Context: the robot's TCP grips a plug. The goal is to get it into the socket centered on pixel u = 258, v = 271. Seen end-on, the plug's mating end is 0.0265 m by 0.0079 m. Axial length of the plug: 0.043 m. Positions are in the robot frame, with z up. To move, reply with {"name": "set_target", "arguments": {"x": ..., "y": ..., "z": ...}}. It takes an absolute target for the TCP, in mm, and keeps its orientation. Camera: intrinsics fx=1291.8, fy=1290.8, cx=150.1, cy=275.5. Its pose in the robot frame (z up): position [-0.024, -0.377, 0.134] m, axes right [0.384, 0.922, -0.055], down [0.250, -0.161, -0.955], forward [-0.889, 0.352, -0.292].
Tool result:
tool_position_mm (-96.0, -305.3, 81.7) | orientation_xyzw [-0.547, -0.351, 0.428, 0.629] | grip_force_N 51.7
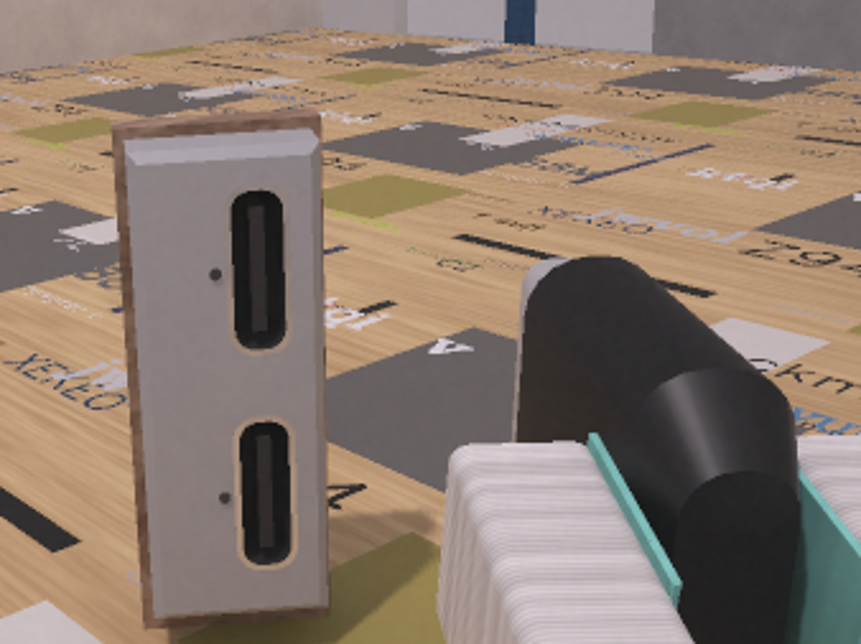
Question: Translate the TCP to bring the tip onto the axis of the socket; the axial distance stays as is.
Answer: {"name": "set_target", "arguments": {"x": -103.6, "y": -325.8, "z": 72.0}}
